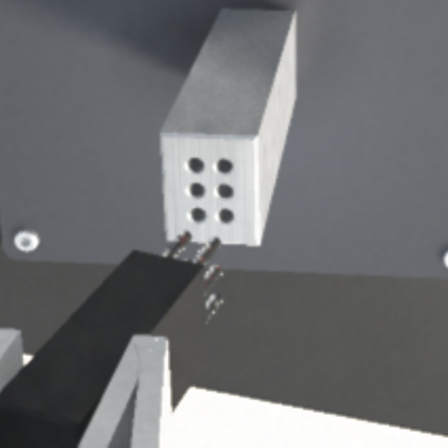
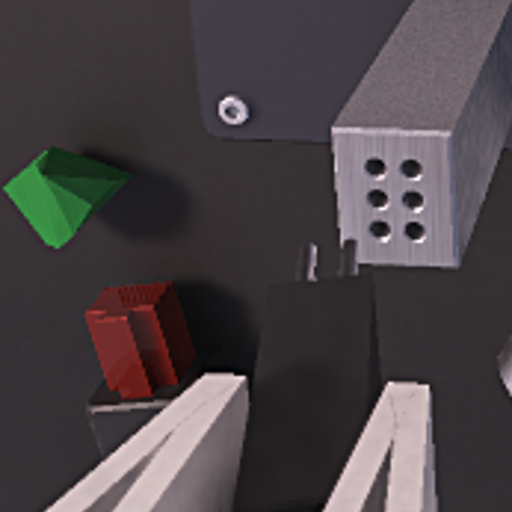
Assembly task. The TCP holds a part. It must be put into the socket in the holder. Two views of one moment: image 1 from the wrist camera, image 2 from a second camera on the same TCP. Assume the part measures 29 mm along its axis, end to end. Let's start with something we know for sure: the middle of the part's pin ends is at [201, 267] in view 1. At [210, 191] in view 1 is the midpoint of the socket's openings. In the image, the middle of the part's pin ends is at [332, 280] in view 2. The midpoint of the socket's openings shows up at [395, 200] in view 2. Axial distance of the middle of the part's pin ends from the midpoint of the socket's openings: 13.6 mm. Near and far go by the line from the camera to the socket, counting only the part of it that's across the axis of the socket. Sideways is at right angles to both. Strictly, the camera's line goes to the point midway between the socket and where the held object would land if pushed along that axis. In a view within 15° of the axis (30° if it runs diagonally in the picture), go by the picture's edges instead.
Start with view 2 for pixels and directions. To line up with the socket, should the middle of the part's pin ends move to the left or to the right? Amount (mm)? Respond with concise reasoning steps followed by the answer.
Tip at [332, 280], socket at [395, 200]
Gap along the axis ≈ 13.6 mm
Pushed straight in, it lands at [377, 194]
Its miss has a component of 19.1 px to the left
Scale that way ≈ 10.21 px/mm
Offset = 19.1 / 10.21 = 1.9 mm
Answer: right, 1.9 mm
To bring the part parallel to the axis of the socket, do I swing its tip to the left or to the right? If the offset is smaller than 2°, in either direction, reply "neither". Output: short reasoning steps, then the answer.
Tip at [332, 280]
20 mm back along its center line: [315, 461]
If it were straight, that would be at [241, 456]
The difference has a component of 69.3 px to the right
At about 14.09 px/mm, that's 69.3 / 14.09 = 4.9 mm
Its rear end leans asin(4.9 / 20) = 14° that way, so its tip points to the left
Answer: right
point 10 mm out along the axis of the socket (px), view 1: [192, 241]
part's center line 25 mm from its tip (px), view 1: [67, 436]
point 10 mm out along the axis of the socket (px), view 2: [365, 262]
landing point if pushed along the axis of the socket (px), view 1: [224, 196]
